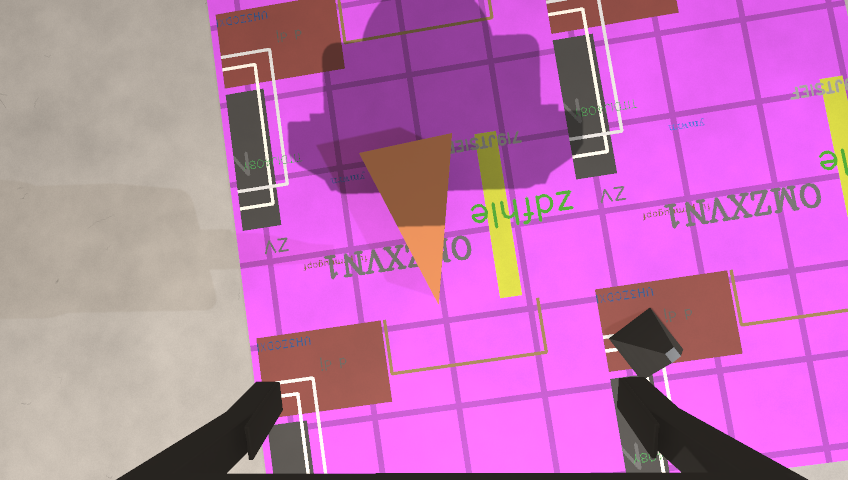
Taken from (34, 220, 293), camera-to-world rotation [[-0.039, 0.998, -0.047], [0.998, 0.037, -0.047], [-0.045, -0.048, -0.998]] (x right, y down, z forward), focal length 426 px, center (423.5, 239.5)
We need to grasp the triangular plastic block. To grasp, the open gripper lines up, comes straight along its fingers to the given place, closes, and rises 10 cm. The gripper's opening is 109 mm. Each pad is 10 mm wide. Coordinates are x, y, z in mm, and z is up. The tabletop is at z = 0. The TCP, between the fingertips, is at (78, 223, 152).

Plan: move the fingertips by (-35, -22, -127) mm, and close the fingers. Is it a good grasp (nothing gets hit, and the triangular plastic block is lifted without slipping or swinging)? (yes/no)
yes

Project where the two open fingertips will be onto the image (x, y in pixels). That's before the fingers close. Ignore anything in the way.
(326, 273) and (499, 269)
